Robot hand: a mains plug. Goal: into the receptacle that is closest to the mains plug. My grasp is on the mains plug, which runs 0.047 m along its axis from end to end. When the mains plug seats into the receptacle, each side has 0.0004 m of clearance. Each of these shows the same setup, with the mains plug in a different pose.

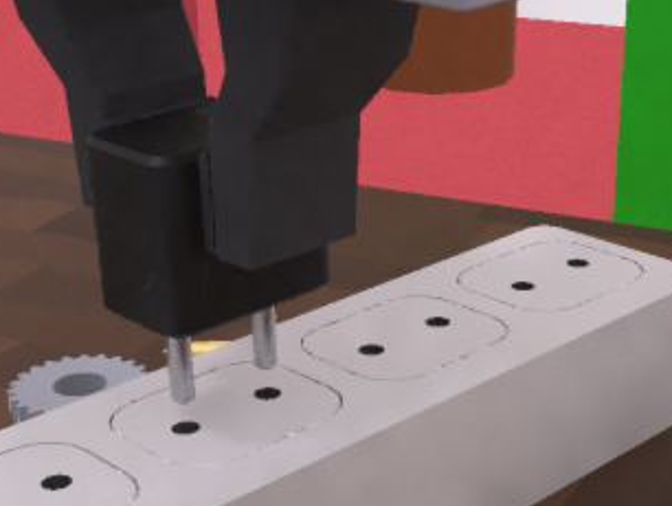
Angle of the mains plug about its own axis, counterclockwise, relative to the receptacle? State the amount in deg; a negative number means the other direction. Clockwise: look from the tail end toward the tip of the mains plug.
0

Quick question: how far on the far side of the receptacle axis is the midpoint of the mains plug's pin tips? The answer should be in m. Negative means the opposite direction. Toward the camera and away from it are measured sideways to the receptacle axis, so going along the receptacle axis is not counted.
0.0000

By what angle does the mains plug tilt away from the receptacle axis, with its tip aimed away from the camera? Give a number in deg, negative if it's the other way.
0
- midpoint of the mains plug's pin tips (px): (225, 382)
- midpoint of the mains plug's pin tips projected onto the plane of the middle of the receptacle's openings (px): (227, 410)

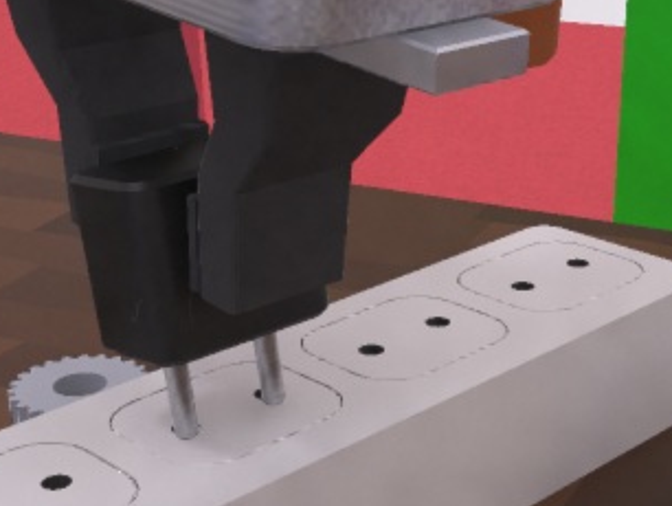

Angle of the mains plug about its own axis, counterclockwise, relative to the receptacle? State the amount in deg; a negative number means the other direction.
-3

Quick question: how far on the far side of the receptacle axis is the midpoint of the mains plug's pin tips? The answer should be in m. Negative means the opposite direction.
-0.0050

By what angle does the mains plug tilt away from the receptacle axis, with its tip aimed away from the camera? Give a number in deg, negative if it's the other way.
-7
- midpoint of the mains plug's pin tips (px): (232, 418)
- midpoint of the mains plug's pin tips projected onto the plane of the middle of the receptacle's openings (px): (232, 422)

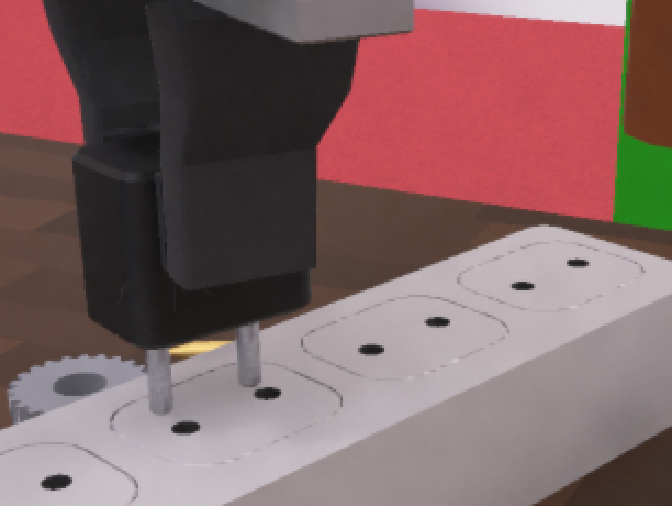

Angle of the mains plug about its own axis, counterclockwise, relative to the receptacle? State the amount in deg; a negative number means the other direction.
-7

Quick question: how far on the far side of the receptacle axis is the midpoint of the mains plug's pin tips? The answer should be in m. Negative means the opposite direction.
0.0051

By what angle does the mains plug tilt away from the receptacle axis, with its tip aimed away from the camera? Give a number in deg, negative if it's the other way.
-2
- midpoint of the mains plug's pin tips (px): (207, 397)
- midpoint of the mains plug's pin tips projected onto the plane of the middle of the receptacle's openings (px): (207, 399)

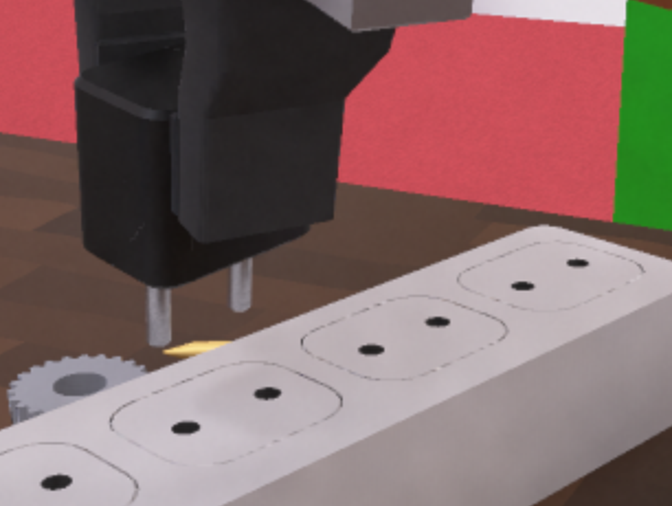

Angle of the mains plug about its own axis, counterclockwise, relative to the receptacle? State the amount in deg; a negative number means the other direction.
3

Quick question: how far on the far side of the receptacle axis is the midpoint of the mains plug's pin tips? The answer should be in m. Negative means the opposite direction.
0.0041

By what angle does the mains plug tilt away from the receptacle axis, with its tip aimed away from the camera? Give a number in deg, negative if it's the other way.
7
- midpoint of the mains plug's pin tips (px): (199, 324)
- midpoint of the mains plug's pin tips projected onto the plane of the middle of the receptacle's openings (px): (206, 401)
